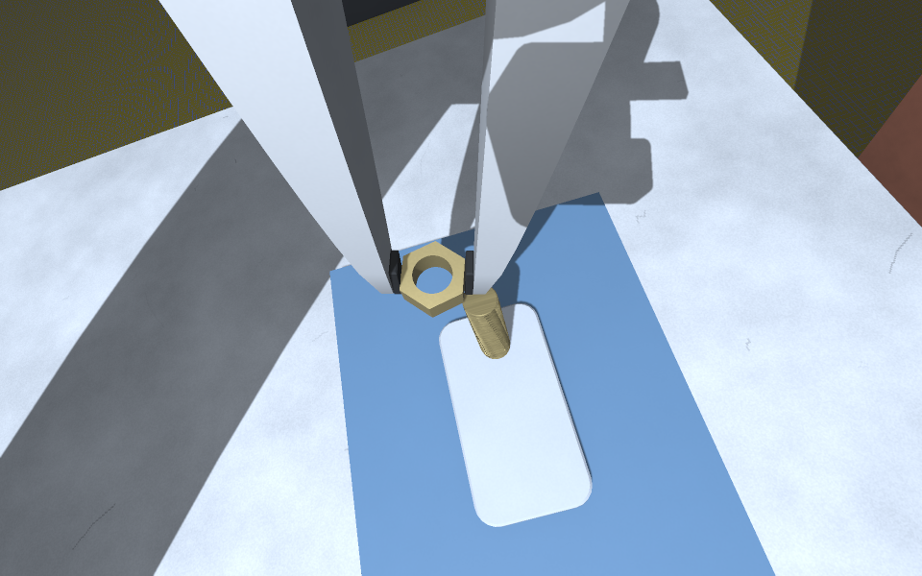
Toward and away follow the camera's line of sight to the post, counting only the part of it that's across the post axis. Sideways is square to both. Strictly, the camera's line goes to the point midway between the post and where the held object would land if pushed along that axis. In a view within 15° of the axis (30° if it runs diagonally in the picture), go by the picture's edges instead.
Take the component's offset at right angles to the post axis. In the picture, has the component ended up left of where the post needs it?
Yes

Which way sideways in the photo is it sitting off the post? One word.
left

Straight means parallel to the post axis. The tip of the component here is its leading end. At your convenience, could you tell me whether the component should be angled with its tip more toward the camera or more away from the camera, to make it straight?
Toward

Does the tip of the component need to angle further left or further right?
Further right

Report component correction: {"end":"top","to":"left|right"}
{"end":"top","to":"left"}

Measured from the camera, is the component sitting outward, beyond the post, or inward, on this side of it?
Outward
